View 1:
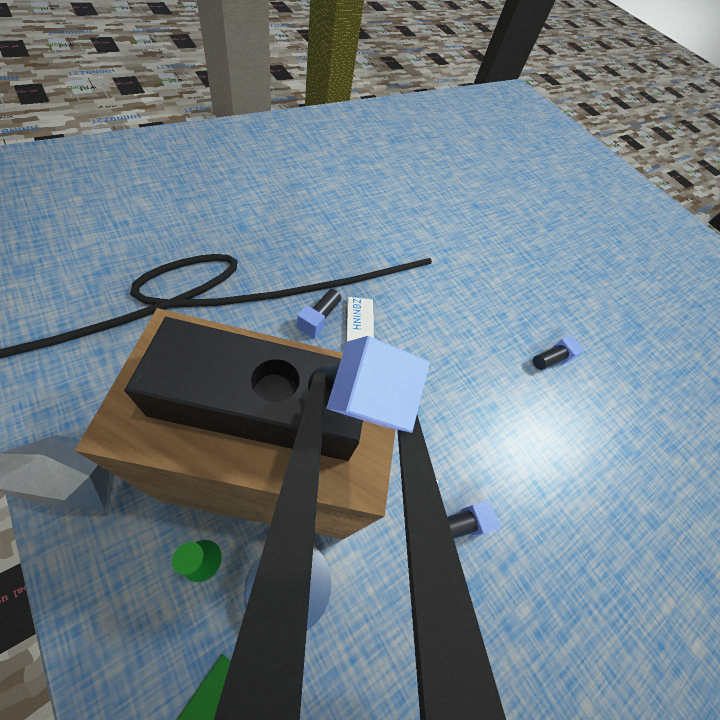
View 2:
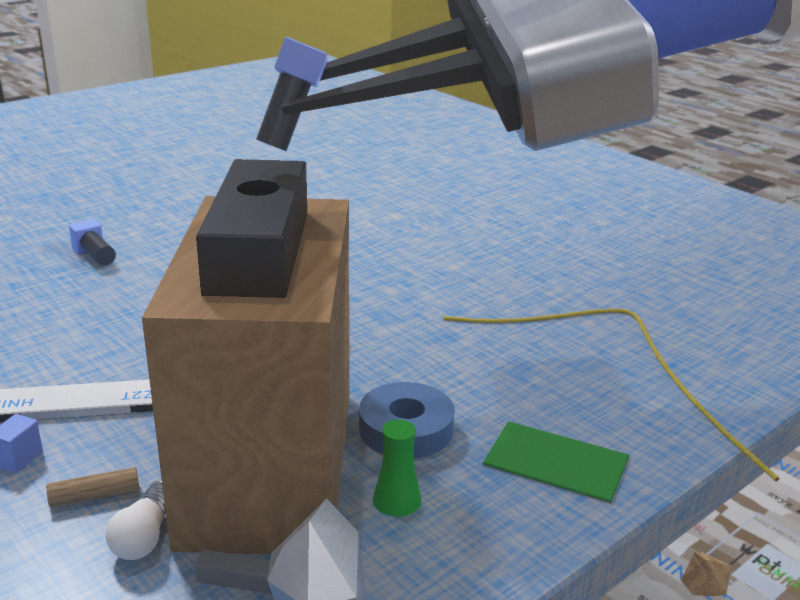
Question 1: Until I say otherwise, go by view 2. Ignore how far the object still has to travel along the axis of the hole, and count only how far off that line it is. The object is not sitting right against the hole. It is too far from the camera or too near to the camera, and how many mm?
Too far from the camera, by 19.4 mm.
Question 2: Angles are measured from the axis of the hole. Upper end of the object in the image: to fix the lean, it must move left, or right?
left
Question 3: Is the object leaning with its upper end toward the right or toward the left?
Its upper end is leaning toward the right.
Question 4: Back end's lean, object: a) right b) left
a
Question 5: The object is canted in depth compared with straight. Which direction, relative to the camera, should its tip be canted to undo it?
Away from the camera
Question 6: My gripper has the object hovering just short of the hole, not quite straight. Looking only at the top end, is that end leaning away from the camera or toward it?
Away from the camera.
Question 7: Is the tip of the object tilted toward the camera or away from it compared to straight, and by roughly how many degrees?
Toward the camera, 18°
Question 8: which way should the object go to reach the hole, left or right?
left
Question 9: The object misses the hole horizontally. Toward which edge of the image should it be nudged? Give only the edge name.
left
